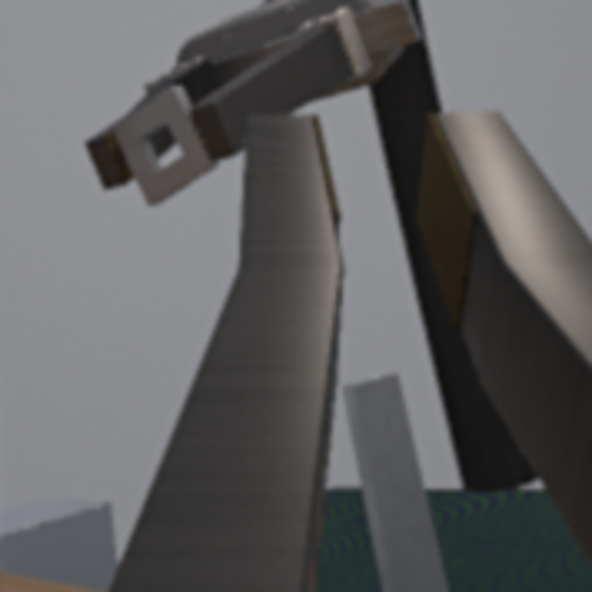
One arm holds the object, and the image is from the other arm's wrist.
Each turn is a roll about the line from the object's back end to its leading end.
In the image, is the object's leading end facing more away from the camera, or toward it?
Toward

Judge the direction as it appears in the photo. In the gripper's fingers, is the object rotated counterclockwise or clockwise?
Counterclockwise
